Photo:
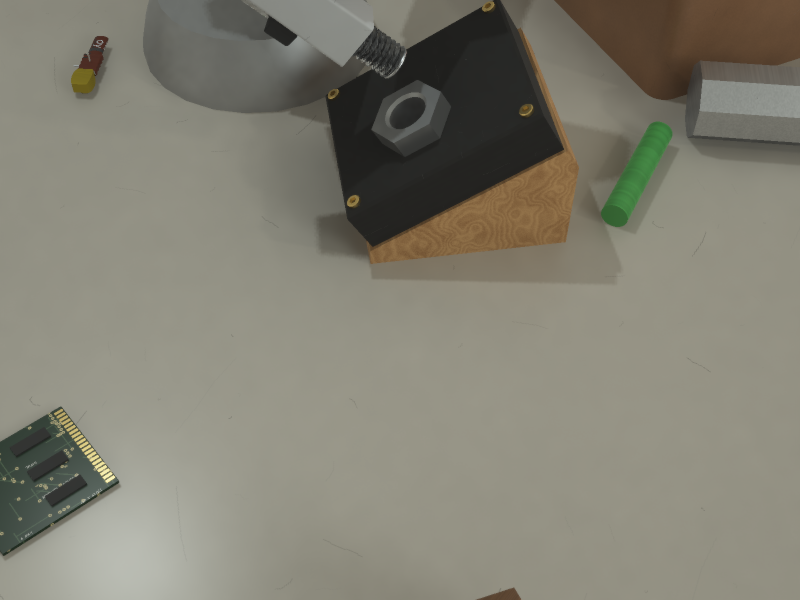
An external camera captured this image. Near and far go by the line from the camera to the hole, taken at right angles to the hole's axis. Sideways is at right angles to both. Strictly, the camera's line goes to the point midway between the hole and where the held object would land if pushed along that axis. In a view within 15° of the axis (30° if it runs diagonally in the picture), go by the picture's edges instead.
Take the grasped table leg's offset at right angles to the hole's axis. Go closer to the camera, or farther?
Closer.

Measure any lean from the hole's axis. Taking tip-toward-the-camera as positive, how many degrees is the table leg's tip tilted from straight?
16 degrees

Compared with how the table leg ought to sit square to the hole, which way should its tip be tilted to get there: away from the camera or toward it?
Away from the camera

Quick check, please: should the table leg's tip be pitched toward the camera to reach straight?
No

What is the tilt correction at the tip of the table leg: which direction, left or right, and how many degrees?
Left, 18°

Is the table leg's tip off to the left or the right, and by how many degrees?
The right, 18°

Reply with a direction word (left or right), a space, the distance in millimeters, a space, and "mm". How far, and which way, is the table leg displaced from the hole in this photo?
right 8.5 mm

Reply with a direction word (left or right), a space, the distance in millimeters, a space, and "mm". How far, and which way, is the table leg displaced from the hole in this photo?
right 8.5 mm

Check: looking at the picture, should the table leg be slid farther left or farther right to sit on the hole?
Farther left
